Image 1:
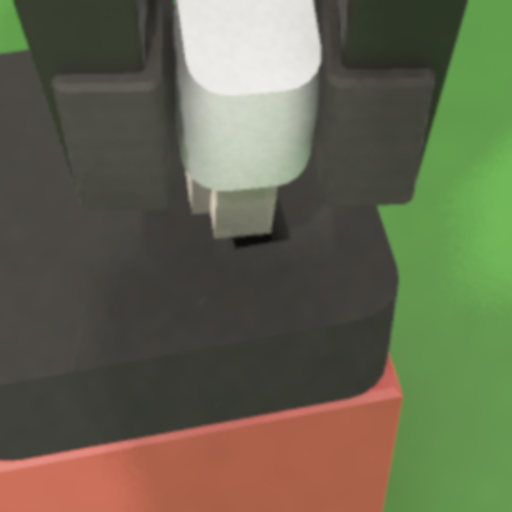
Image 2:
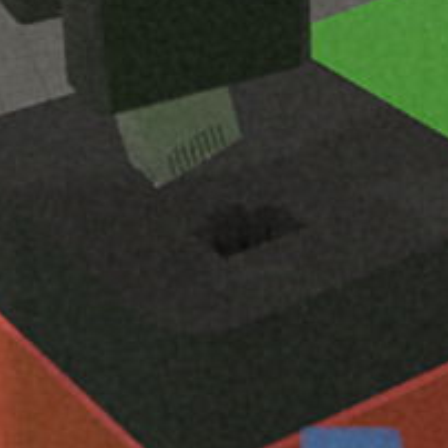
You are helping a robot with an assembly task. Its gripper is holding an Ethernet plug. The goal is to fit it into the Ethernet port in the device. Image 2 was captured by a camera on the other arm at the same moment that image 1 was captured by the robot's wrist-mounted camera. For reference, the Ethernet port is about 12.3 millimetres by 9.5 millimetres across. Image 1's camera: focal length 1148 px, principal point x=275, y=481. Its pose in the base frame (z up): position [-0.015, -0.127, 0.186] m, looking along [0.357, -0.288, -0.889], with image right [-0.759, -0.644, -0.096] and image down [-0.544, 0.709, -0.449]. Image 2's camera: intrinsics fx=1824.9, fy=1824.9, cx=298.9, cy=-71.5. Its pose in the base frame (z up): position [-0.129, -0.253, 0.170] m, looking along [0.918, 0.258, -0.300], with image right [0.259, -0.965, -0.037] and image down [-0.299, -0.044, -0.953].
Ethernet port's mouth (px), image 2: x=248, y=229

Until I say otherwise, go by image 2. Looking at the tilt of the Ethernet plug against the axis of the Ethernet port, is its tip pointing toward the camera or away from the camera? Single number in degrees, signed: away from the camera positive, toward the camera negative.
+10

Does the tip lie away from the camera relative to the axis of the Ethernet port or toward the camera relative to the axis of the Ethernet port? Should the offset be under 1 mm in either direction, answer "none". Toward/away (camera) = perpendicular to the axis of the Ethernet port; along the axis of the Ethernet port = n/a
toward

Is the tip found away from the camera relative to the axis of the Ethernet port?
no
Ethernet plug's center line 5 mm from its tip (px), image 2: x=176, y=118
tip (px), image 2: x=185, y=151
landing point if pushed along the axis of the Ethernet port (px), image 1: x=238, y=252

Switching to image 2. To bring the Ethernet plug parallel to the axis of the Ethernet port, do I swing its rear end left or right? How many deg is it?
13° right

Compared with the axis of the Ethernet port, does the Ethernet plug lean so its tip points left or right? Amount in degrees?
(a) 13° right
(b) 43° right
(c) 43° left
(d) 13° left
a

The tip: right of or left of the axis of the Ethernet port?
left
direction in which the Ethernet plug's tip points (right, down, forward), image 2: [0.19, 0.83, 0.53]
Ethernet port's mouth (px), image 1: x=253, y=207

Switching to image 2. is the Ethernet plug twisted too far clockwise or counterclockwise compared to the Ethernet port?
clockwise

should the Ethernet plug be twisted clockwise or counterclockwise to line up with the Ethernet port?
counterclockwise
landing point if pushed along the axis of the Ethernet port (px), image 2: x=185, y=235
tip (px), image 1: x=235, y=190
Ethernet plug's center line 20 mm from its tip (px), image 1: x=243, y=99

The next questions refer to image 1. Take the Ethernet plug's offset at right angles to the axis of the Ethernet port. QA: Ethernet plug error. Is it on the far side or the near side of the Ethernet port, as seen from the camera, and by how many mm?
Near side, 7.3 mm
